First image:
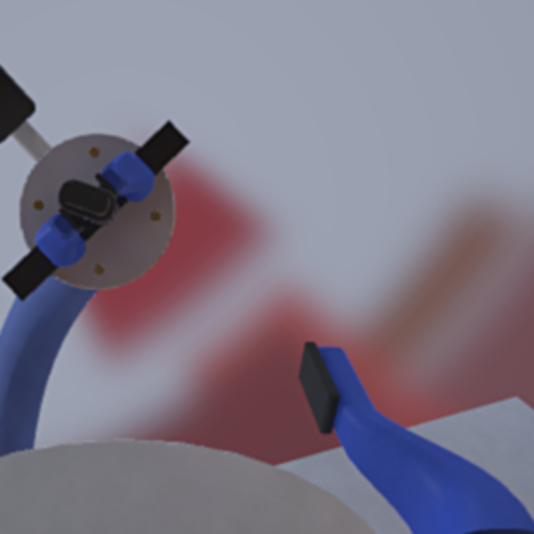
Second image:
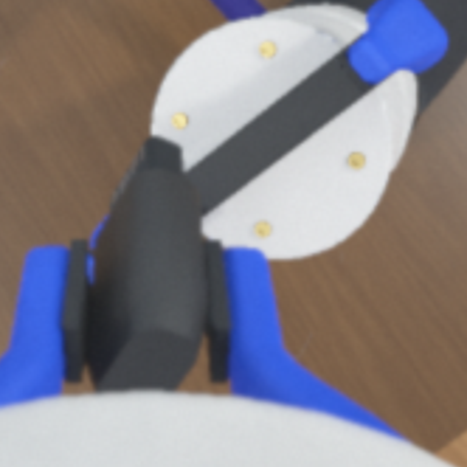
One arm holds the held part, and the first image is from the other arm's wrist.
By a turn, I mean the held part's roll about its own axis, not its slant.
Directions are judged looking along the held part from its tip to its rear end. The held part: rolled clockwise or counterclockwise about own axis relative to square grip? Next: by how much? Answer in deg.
26.9° counterclockwise
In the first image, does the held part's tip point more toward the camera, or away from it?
Toward
